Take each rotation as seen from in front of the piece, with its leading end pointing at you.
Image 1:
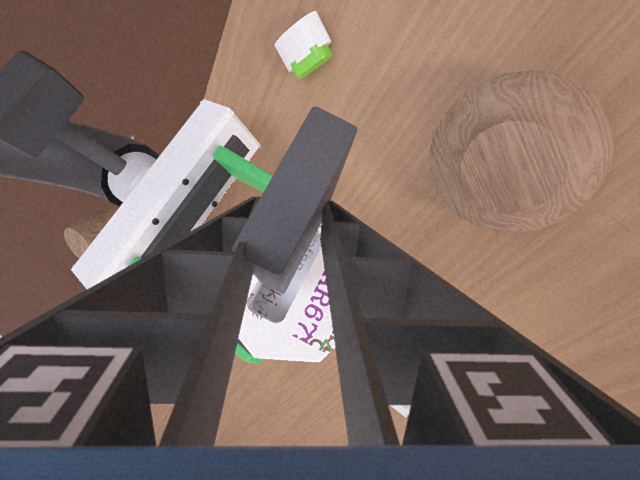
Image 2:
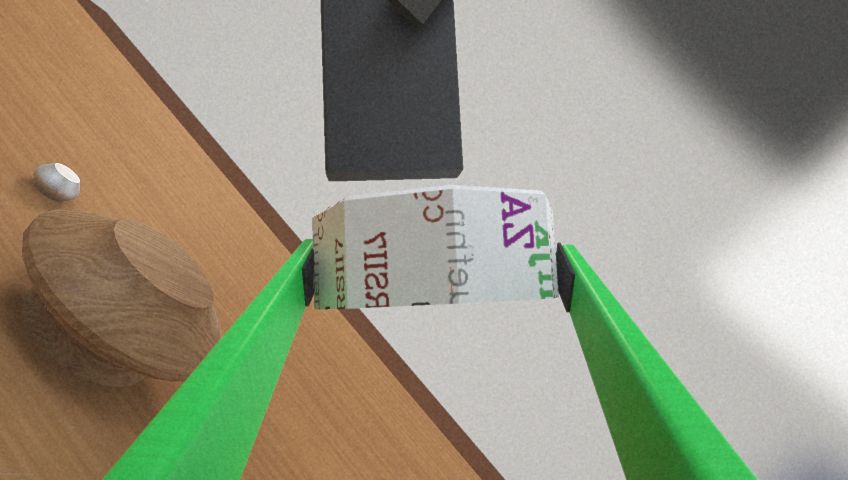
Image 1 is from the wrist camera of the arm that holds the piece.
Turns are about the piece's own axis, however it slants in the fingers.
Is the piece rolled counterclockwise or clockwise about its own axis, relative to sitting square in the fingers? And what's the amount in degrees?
25.2 deg counterclockwise
